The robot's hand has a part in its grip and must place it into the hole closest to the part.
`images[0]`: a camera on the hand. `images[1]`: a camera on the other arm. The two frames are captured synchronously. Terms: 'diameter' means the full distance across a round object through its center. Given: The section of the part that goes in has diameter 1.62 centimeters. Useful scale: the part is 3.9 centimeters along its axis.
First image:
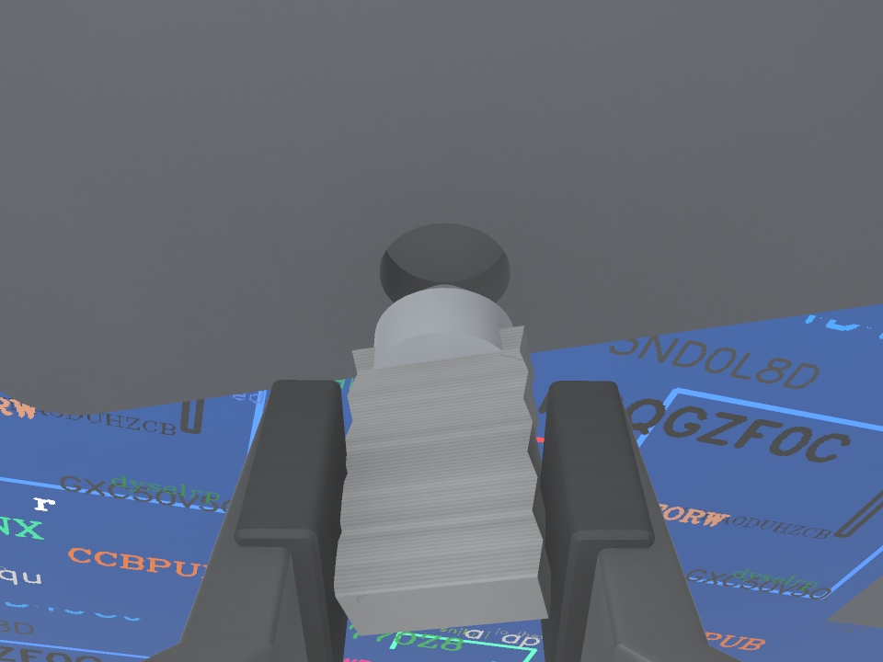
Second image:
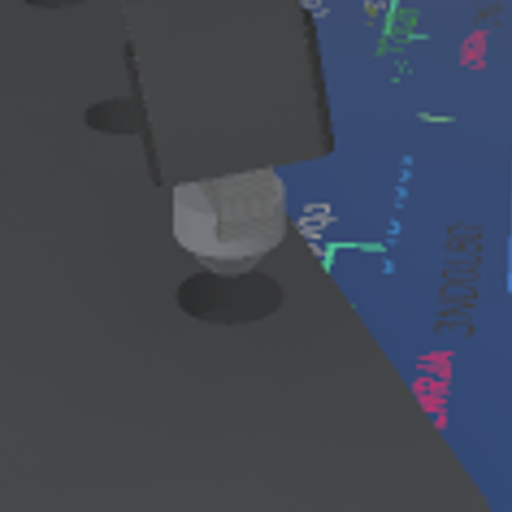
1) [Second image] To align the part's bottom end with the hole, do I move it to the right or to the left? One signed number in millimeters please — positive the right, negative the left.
0
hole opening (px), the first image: [444, 274]
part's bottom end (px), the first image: [444, 305]
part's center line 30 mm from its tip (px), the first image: [444, 519]
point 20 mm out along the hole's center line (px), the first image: [444, 397]
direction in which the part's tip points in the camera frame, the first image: [0.00, -0.71, 0.70]
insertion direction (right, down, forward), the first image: [0.00, -0.71, 0.70]
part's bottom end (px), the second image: [229, 263]
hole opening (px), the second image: [229, 295]
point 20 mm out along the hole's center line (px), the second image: [228, 177]
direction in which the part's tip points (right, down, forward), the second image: [-0.01, 0.87, 0.50]
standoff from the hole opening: 5 mm
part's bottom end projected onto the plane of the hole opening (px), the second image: [229, 295]
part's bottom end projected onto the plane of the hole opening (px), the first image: [444, 274]
